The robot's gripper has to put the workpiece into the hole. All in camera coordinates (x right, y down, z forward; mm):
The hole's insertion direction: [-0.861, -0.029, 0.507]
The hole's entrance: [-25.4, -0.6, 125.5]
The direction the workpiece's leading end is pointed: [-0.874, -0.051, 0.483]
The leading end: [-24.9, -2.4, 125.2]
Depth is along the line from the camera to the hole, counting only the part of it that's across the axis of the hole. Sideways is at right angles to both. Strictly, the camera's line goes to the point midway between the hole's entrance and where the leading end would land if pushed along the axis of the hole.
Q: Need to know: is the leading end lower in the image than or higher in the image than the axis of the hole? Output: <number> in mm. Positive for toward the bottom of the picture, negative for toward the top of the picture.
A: -1.8

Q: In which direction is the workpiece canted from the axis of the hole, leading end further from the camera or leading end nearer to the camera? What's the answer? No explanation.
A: nearer

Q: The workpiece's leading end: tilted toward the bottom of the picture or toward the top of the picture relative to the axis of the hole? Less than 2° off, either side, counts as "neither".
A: neither
